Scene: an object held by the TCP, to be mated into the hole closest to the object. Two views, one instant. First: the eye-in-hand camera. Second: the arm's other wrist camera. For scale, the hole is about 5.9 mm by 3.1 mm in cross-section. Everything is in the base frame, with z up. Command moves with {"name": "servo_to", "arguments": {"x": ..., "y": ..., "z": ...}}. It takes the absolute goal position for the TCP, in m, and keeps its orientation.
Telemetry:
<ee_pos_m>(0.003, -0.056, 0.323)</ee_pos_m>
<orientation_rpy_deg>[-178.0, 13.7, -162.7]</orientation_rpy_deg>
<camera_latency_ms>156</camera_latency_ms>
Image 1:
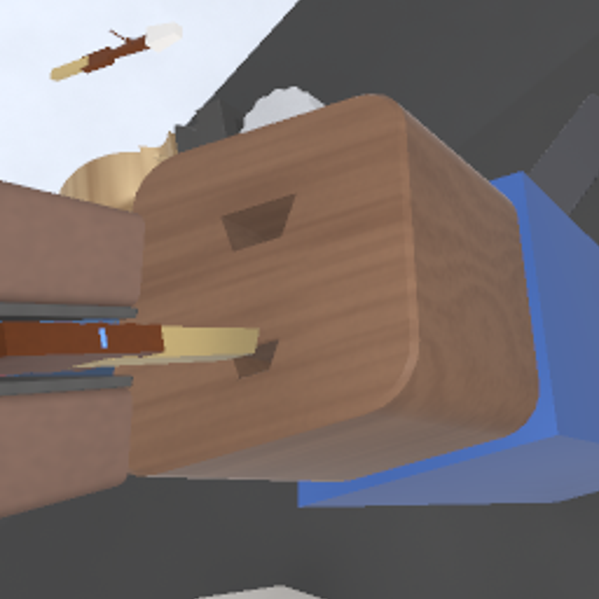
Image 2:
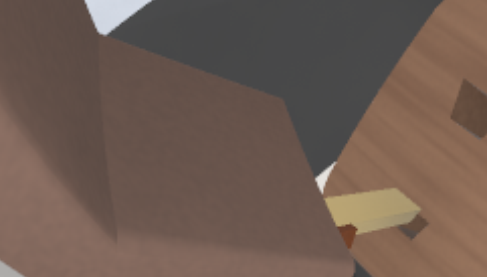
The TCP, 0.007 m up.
{"name": "servo_to", "arguments": {"x": 0.003, "y": -0.056, "z": 0.330}}
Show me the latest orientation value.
[-178.0, 13.7, -162.7]
